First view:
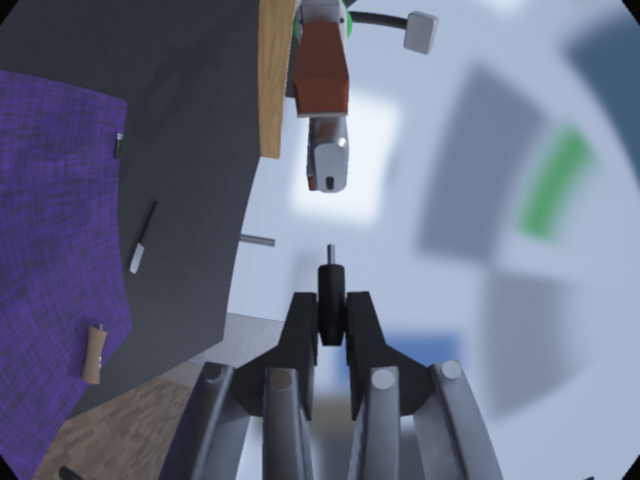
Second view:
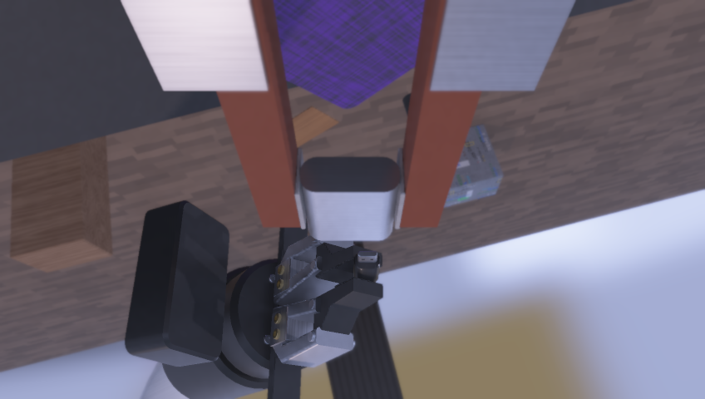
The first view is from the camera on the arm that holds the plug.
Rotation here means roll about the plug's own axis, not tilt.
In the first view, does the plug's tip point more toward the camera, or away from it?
Away
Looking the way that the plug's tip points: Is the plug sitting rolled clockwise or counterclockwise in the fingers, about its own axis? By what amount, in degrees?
0.0°
